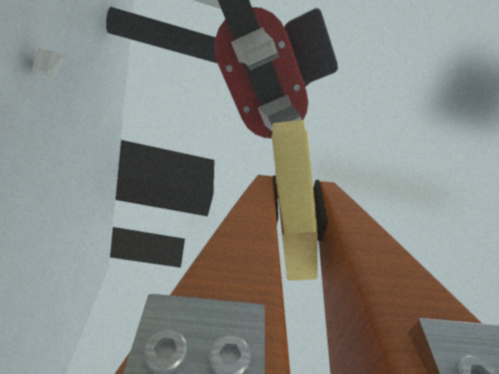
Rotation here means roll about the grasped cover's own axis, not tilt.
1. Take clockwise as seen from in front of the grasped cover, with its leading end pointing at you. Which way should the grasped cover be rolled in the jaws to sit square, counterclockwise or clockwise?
Counterclockwise
